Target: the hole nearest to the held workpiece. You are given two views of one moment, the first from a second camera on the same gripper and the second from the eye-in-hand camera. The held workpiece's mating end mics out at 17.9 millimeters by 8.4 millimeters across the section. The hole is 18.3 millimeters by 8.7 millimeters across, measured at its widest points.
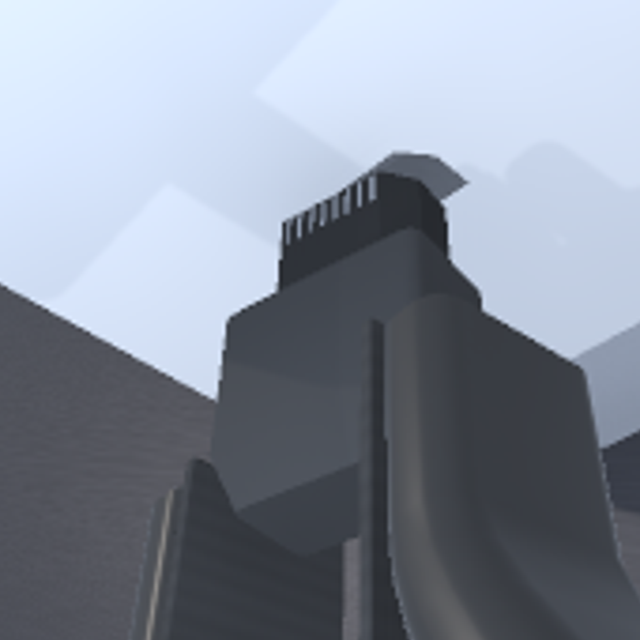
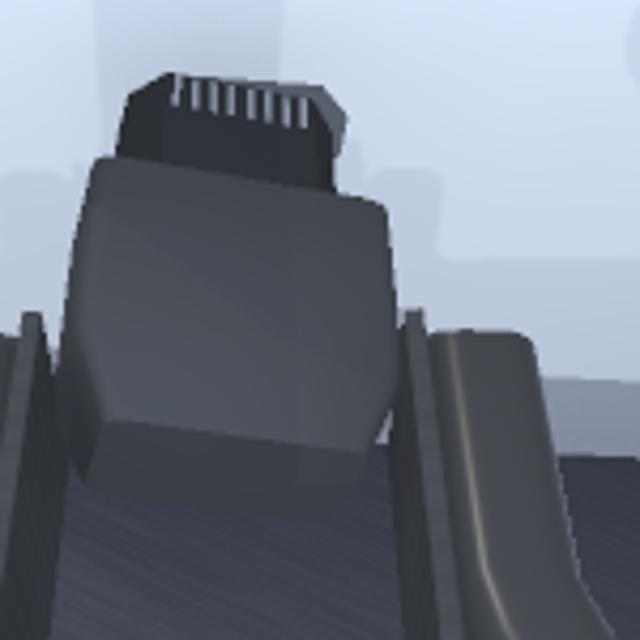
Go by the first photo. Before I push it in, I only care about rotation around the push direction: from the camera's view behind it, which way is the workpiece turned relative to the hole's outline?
Clockwise
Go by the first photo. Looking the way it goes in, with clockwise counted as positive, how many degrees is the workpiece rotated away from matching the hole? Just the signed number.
+9
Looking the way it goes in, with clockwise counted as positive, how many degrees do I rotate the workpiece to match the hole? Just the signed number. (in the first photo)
-9
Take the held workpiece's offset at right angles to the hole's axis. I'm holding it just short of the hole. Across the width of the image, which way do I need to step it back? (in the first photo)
To the right.
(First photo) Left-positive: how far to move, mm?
-2.7 mm
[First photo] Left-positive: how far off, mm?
2.7 mm
